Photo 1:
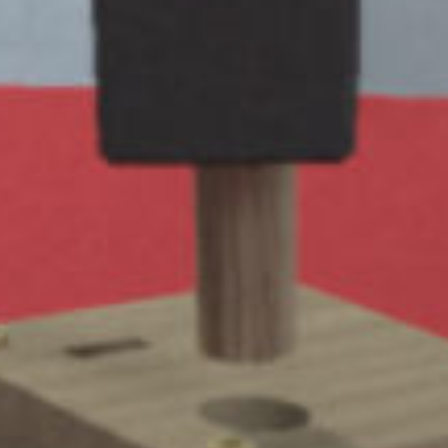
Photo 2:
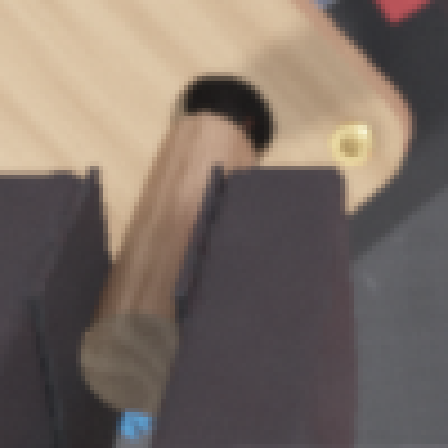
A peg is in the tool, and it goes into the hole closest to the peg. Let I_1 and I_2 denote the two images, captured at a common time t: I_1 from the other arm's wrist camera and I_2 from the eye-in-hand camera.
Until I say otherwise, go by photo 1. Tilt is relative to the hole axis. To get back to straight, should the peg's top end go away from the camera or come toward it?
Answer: Away

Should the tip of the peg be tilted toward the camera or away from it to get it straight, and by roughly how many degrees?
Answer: Toward the camera, 6°

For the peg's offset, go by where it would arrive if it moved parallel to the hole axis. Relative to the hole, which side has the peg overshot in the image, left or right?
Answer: Left

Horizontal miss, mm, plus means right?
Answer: -1.3 mm

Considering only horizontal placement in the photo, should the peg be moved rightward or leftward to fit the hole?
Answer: It should be moved rightward.

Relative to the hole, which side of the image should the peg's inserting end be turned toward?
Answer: Left
